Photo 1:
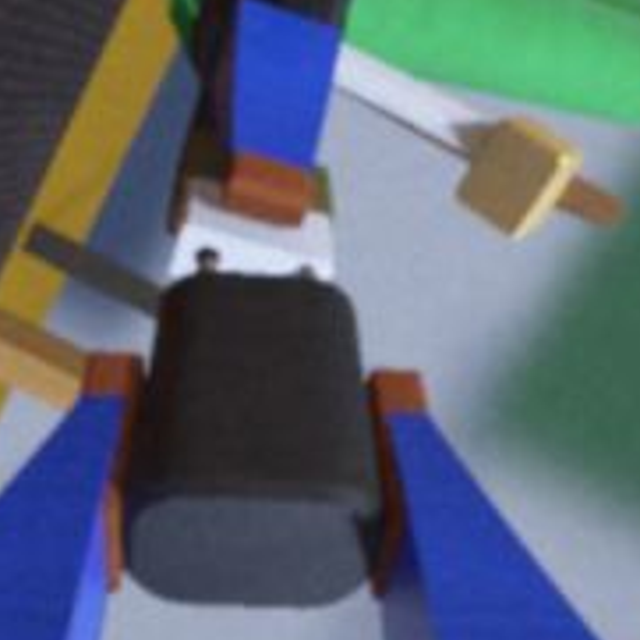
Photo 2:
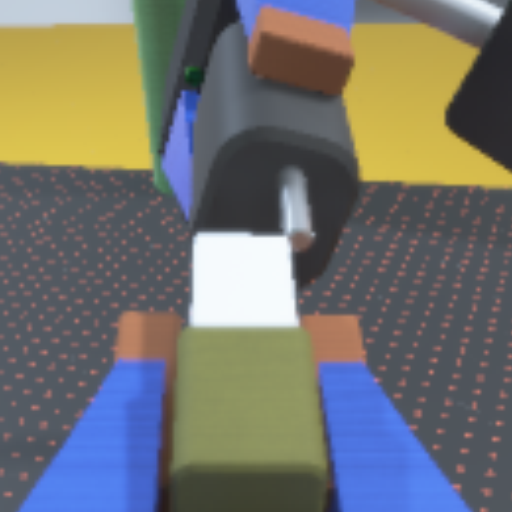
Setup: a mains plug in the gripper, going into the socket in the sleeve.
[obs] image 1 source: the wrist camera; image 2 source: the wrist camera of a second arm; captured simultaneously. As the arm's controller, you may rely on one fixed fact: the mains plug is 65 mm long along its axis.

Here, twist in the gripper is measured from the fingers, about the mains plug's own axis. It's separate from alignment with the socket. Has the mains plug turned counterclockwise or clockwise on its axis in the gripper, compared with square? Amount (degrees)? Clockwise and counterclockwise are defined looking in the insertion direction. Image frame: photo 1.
0.0 degrees

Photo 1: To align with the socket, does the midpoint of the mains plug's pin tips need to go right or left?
left

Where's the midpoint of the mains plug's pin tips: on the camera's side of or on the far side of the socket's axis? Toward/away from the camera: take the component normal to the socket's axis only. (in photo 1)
camera's side

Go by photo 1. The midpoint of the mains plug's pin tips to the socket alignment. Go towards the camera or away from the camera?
away

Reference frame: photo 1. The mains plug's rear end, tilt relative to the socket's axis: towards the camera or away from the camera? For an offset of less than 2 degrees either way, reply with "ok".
ok

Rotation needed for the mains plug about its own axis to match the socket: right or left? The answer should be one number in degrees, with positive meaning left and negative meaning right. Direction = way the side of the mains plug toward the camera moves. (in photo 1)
-13.6
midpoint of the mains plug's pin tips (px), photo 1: [257, 268]
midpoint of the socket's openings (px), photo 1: [251, 269]
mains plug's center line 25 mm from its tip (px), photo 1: [255, 352]
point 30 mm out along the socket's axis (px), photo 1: [248, 366]
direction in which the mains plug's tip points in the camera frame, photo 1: [-0.03, -0.61, 0.79]
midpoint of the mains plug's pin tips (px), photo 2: [279, 288]
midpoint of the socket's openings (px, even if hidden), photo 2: [237, 322]
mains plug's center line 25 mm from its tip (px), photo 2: [271, 199]
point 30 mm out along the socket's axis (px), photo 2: [234, 207]
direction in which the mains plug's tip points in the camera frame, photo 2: [0.05, 0.62, -0.78]
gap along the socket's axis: 9.1 mm
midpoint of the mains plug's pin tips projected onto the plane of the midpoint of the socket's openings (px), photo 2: [283, 327]
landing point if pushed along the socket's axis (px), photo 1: [258, 242]

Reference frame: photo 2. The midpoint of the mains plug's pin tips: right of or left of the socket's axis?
right

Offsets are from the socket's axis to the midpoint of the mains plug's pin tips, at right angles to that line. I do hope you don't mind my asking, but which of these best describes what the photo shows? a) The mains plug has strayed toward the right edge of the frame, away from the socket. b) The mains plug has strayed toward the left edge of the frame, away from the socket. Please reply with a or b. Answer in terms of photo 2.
a
